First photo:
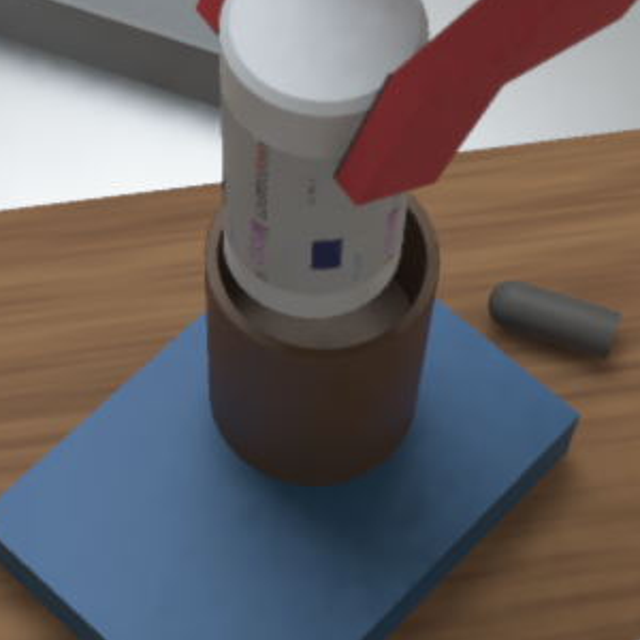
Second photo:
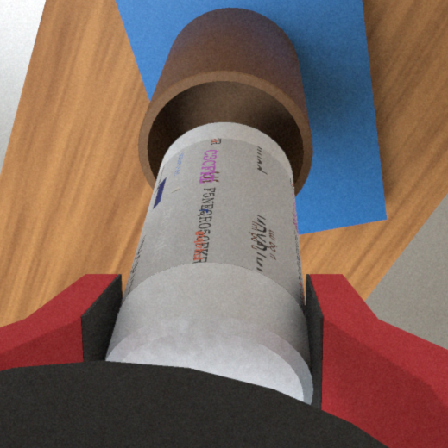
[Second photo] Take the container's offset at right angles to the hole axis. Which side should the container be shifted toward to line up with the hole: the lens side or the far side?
the lens side
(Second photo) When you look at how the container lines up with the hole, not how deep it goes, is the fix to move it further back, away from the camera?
No
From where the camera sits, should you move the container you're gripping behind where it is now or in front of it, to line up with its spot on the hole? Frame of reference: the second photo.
In front
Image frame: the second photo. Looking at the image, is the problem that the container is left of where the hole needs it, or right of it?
It's right of it.
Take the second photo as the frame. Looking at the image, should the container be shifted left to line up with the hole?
Yes
